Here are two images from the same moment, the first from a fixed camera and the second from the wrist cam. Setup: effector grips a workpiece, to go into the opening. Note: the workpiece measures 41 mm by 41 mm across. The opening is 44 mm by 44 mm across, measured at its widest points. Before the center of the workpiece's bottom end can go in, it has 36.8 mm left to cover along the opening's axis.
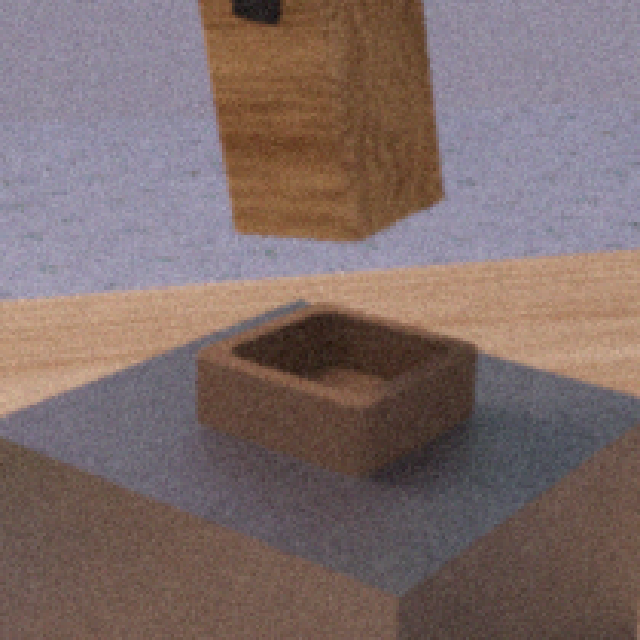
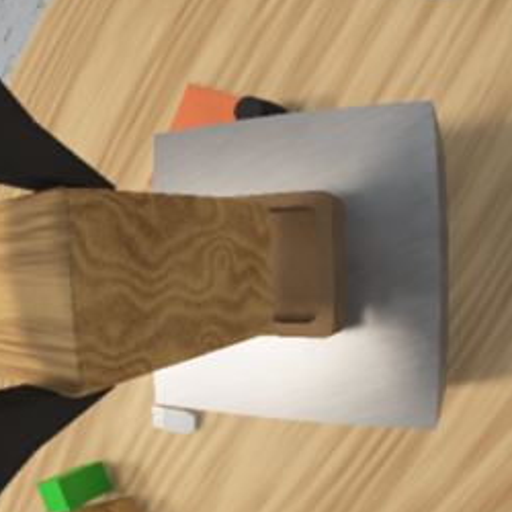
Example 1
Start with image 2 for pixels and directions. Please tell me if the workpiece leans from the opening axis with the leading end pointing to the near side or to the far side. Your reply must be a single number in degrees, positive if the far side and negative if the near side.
-8.4
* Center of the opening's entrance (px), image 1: [340, 349]
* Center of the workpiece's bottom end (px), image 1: [340, 215]
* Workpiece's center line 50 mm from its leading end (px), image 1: [314, 19]
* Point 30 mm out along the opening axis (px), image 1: [344, 240]
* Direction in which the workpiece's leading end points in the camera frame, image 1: [0.11, 0.95, 0.28]
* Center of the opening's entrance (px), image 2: [263, 265]
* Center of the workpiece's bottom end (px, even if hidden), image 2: [216, 268]
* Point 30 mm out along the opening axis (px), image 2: [227, 263]
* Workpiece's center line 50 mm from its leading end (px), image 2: [95, 283]
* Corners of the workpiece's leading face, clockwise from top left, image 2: [167, 210], [267, 200], [273, 333], [173, 326]
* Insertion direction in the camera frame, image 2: [0.39, -0.02, 0.92]
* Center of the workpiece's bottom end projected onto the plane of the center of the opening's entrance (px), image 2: [262, 269]
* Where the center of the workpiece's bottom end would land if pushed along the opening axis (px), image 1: [335, 350]
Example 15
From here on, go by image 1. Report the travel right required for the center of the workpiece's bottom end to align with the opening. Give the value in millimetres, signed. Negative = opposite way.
1
